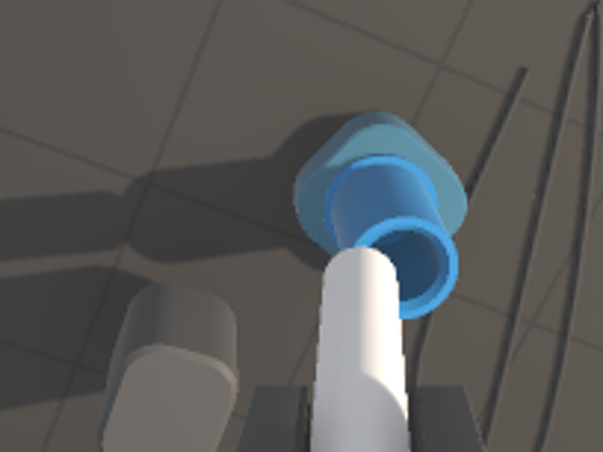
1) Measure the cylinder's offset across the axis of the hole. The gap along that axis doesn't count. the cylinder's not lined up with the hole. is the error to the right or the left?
to the left
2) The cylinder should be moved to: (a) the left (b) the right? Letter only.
b
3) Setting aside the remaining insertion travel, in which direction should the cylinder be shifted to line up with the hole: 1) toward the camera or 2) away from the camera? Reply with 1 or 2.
2
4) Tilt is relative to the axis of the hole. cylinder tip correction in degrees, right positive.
-6
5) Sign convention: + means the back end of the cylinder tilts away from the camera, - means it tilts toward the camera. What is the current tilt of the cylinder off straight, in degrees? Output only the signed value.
-4
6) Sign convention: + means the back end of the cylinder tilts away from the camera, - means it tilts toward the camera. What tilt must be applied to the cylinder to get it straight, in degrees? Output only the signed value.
+4
